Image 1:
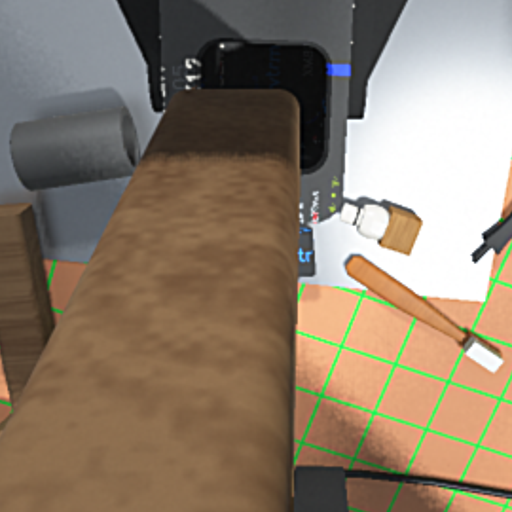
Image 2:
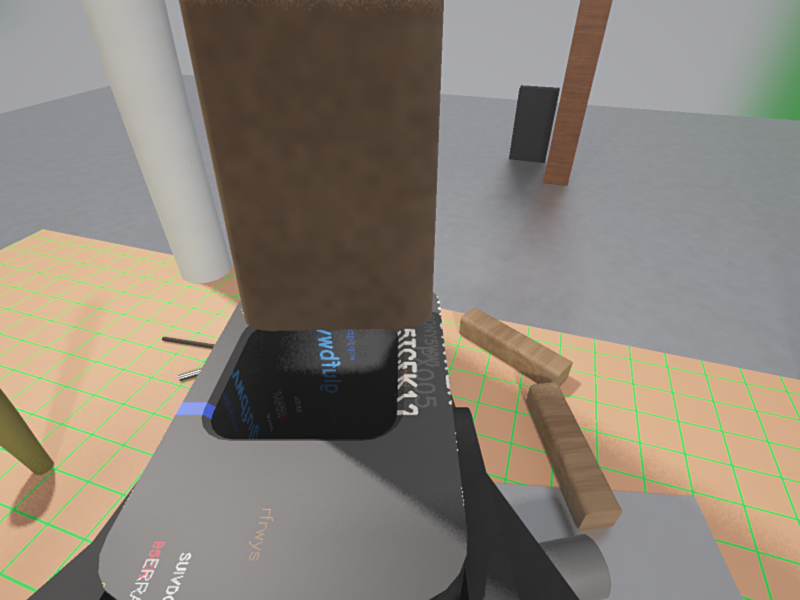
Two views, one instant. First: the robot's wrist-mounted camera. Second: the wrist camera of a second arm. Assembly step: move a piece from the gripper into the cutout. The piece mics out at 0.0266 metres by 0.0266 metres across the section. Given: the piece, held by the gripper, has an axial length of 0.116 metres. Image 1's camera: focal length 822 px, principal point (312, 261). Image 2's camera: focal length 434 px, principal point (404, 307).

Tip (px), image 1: (235, 152)
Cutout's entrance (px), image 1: (263, 108)
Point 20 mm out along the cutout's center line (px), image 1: (258, 130)
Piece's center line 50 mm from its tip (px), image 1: (210, 266)
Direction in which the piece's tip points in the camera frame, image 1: [0.00, -0.47, 0.88]
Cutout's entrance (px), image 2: (314, 367)
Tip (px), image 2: (345, 285)
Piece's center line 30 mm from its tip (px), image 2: (329, 74)
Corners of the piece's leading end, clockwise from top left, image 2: (279, 255), (421, 253), (435, 328), (236, 331)
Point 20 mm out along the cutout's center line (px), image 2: (297, 258)
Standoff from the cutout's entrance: 11.4 mm
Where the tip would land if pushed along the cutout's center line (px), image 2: (350, 341)
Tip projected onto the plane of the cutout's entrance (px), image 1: (239, 138)

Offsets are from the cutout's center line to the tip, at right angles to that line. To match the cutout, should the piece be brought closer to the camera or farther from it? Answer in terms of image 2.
Closer

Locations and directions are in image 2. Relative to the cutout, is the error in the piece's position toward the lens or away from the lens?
Away from the lens

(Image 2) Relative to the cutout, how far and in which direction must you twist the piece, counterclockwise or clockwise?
Twist it 2° clockwise.

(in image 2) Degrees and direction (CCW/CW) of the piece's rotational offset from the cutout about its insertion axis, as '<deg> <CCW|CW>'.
2 CCW

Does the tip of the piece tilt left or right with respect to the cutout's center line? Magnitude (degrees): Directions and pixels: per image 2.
Left, 1 degree

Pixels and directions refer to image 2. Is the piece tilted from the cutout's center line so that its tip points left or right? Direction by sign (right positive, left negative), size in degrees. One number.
-1

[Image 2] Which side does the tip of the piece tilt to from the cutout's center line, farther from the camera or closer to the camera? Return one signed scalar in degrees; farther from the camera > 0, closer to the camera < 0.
-5

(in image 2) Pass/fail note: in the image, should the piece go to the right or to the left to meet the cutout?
To the left

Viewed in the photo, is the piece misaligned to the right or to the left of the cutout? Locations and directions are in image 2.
Right
